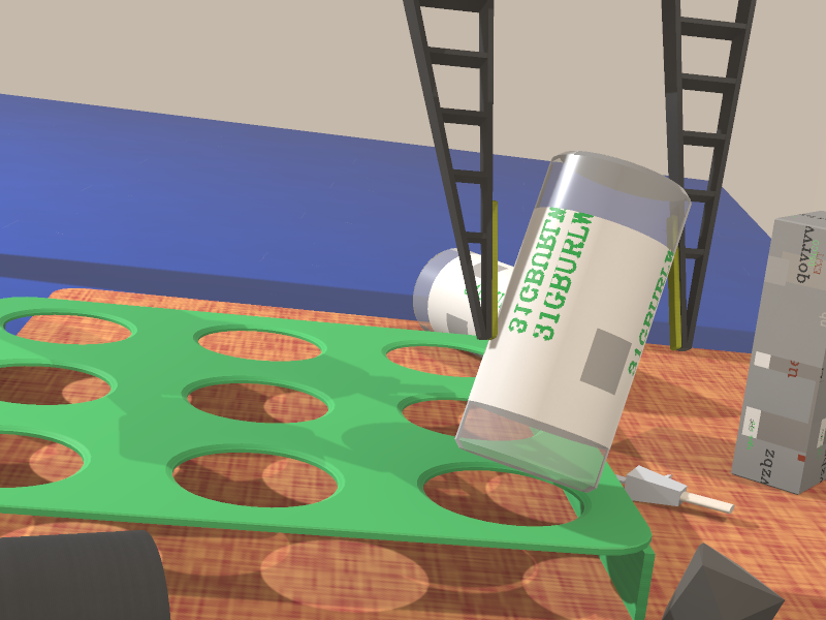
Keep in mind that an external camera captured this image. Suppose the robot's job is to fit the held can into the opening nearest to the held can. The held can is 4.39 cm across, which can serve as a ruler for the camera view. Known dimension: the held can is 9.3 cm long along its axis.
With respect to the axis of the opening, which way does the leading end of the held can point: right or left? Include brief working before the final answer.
Leading end at [523, 470]
50 mm back along its center line: [577, 310]
If it were straight, that would be at [545, 305]
The difference has a component of 32.9 px right
At about 3.45 px/mm, that's 32.9 / 3.45 = 9.5 mm
Its back end leans asin(9.5 / 50) = 11° that way, so its leading end points left
Final answer: left
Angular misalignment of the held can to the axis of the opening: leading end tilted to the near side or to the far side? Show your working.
If it were straight, the held can would be seen about 71° from end-on
It's seen about 91° from end-on
Its back end leans 91 - 71 = 20° to the far side, so its leading end points to the near side
Final answer: near side
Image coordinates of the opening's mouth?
[504, 492]
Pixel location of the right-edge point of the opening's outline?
[584, 504]
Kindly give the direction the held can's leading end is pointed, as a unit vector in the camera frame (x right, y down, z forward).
[-0.33, 0.94, -0.10]
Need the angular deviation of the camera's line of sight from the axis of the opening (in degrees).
70°
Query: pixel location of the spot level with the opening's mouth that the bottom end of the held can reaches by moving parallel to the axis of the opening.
[519, 495]
